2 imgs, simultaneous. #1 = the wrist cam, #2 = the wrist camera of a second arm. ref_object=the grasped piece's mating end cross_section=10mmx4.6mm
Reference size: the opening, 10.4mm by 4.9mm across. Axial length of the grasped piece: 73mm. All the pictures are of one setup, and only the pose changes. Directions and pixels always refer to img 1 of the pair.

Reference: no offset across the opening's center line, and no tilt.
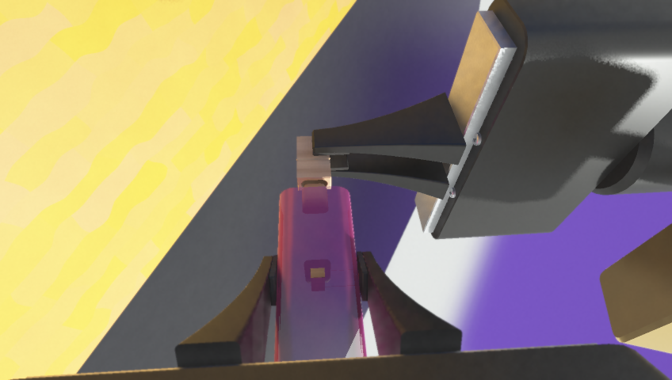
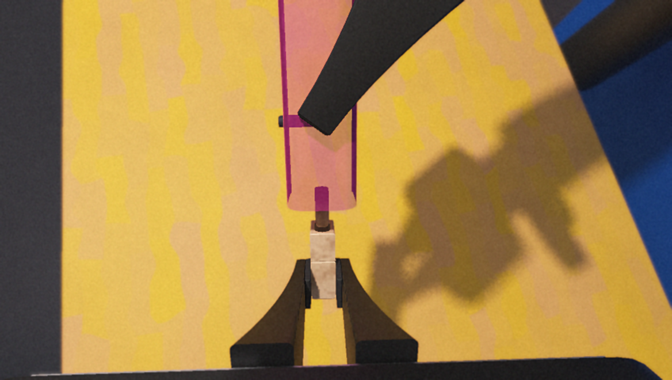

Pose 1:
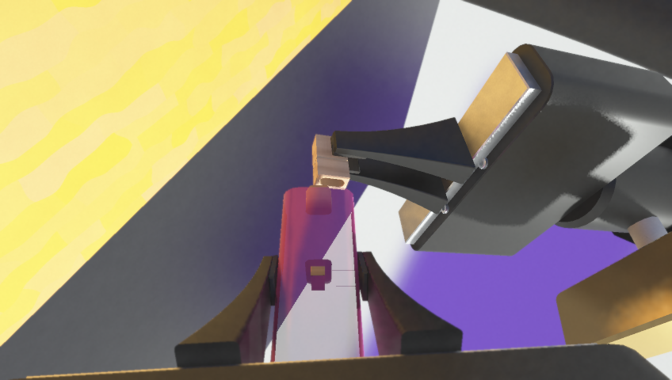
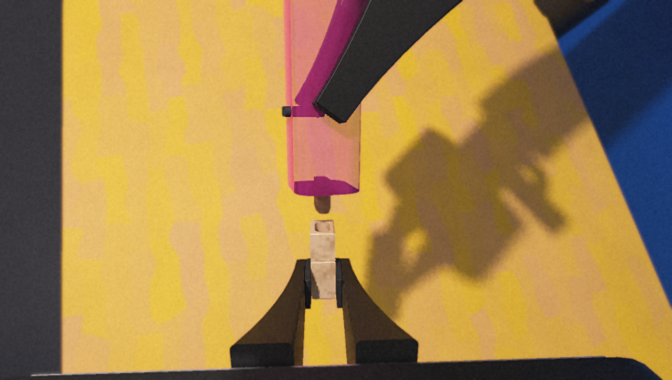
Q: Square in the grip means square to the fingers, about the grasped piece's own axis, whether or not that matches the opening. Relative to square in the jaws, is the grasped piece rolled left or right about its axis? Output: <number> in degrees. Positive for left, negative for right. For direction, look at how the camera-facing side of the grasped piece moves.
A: 0.0

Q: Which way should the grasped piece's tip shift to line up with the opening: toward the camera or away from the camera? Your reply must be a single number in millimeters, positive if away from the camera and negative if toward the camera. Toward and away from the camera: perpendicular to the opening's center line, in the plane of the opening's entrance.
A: 1.5
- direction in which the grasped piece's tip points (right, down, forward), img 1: [-0.02, -0.78, 0.63]
